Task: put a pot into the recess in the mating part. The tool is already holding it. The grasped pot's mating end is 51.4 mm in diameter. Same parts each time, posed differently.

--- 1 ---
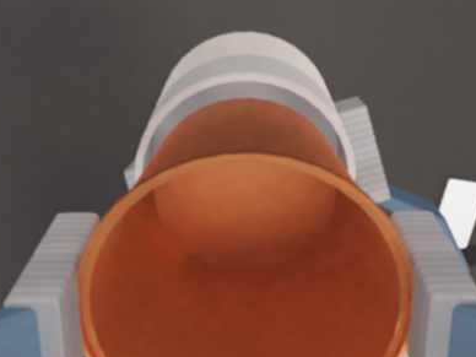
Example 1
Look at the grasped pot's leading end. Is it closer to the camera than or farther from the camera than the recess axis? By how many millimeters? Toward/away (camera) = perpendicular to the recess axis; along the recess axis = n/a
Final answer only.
0.0 mm
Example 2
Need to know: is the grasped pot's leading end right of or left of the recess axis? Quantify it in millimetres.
0.0 mm

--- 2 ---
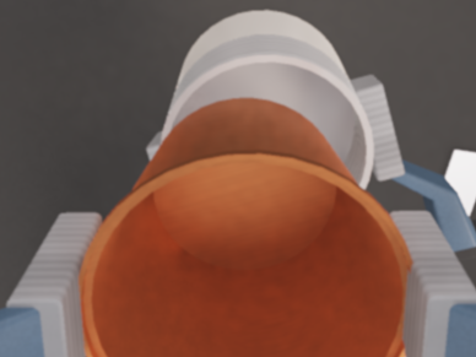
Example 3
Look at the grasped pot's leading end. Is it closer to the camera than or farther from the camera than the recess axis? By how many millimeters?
farther, 2.8 mm
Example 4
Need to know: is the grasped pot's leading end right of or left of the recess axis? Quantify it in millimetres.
left, 6.4 mm

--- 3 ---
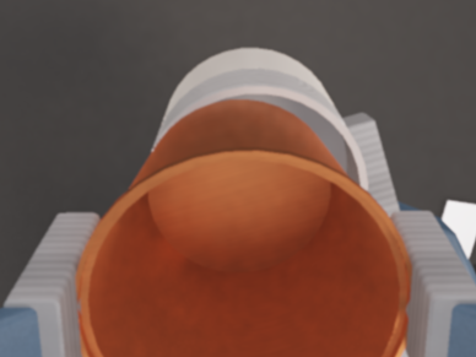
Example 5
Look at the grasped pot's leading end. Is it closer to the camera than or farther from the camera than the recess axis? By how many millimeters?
closer, 2.4 mm
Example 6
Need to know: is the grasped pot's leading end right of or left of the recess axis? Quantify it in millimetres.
left, 4.3 mm

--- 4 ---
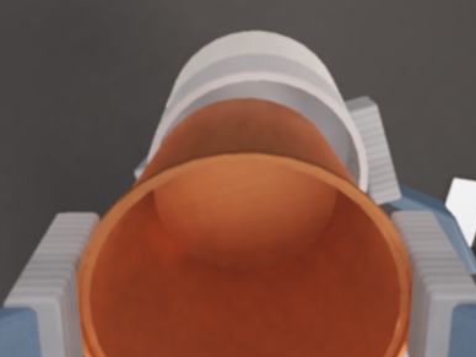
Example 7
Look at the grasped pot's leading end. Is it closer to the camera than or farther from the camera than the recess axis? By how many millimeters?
farther, 0.2 mm
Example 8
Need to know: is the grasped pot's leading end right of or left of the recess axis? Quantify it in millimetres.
left, 3.4 mm

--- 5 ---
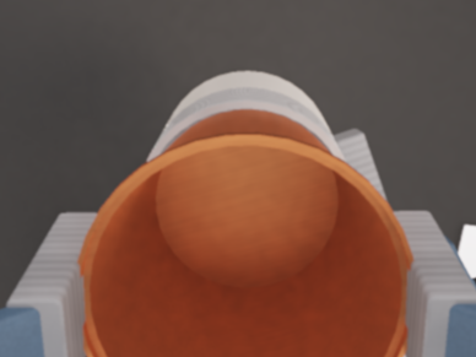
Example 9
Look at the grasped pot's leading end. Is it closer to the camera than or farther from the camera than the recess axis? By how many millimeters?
closer, 3.7 mm
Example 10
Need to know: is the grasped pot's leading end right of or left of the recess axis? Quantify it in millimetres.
right, 0.2 mm

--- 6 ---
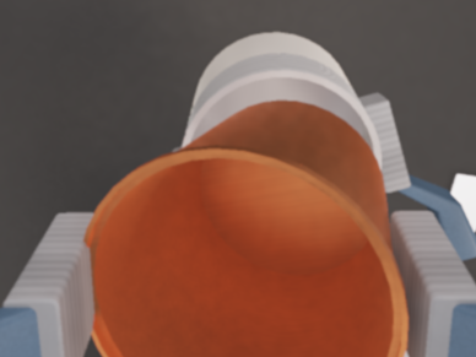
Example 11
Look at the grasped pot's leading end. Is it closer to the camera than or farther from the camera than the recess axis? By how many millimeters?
closer, 2.9 mm
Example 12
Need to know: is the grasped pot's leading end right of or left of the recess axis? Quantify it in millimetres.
right, 1.1 mm

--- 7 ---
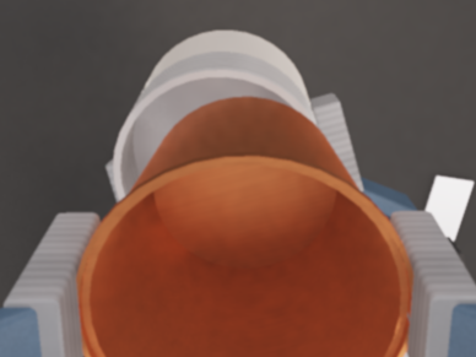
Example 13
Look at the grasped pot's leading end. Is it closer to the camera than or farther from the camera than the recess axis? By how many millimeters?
closer, 1.6 mm
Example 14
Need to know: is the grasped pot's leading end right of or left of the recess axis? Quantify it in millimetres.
right, 7.2 mm

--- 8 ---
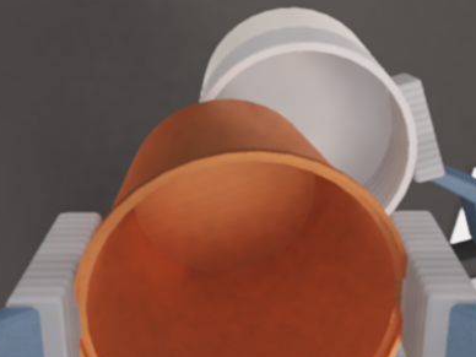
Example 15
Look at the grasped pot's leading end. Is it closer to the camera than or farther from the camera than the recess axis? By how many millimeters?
farther, 7.5 mm
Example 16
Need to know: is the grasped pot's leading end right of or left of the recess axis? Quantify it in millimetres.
left, 22.1 mm
